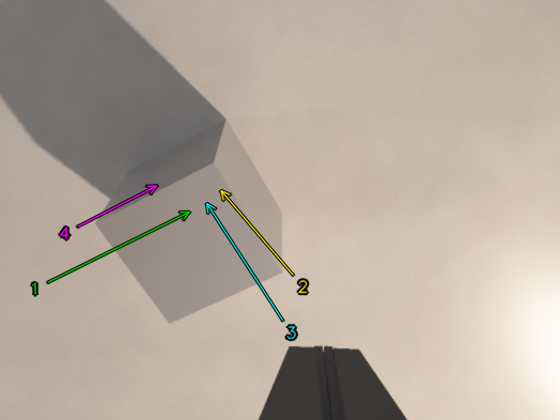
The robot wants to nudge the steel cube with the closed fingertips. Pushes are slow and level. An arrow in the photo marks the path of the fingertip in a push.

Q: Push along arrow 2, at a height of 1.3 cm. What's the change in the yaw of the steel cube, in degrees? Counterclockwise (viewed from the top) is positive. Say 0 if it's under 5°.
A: 43
